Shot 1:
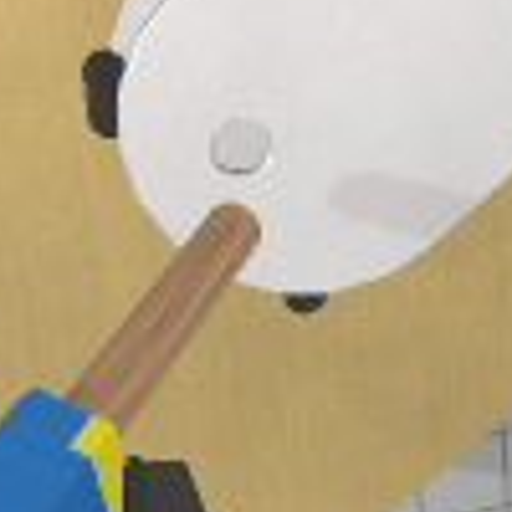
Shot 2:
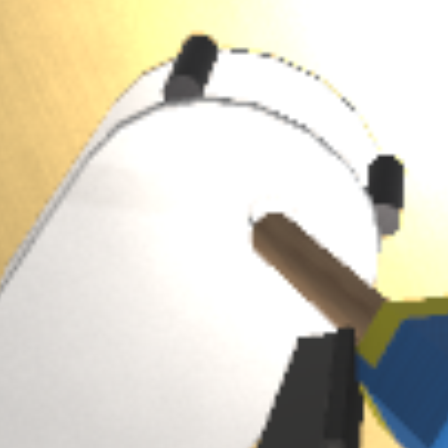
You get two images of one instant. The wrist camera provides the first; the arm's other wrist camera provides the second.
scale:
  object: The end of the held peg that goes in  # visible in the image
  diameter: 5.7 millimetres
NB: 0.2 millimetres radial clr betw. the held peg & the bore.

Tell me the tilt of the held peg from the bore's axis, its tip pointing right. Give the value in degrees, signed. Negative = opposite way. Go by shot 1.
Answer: 28

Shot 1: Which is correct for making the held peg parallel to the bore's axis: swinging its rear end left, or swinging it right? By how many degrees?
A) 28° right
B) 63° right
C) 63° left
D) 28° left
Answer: A

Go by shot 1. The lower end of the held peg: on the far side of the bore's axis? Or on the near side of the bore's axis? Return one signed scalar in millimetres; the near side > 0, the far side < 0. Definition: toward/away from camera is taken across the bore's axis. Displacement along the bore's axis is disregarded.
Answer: -2.9
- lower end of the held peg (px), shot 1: (235, 226)
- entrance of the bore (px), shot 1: (241, 149)
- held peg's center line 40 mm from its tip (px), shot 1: (63, 455)
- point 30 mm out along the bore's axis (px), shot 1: (284, 276)
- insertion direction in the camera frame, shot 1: [0.00, -0.40, 0.91]
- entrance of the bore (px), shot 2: (272, 218)
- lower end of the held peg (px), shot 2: (271, 234)
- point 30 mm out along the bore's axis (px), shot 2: (243, 349)
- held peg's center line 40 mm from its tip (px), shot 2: (411, 356)
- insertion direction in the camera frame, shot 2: [0.00, -0.40, 0.91]
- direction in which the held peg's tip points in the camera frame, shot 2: [-0.44, -0.21, 0.88]
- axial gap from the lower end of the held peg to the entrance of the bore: 11.2 mm
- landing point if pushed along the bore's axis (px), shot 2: (281, 190)
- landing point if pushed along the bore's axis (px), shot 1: (222, 182)

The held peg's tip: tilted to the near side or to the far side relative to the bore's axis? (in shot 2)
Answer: far side

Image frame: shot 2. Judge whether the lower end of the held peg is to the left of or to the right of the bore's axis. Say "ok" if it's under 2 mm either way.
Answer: ok

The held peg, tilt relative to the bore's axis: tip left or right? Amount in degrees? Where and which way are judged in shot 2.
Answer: left, 23°

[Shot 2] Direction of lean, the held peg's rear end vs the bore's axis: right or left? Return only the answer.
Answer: right
